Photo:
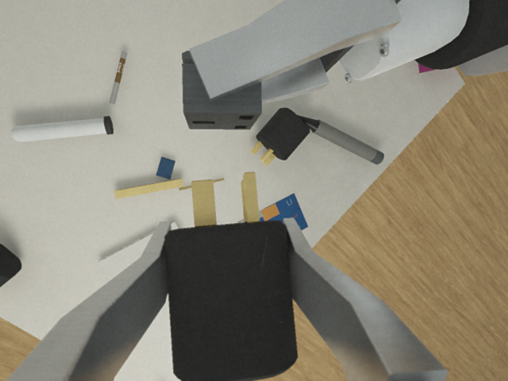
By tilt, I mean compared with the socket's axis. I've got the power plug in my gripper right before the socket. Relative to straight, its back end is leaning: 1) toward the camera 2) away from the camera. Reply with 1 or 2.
1
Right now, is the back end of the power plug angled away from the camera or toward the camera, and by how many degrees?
Toward the camera, 6 degrees
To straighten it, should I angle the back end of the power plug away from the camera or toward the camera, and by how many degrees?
Away from the camera, 6 degrees
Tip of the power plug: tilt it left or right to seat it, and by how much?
Right by 3°
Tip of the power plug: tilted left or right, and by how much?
Left by 3°
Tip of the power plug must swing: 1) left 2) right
2
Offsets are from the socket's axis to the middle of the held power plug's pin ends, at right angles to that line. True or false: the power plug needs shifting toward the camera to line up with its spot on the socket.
False
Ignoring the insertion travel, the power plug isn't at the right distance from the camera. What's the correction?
Move it farther from the camera.
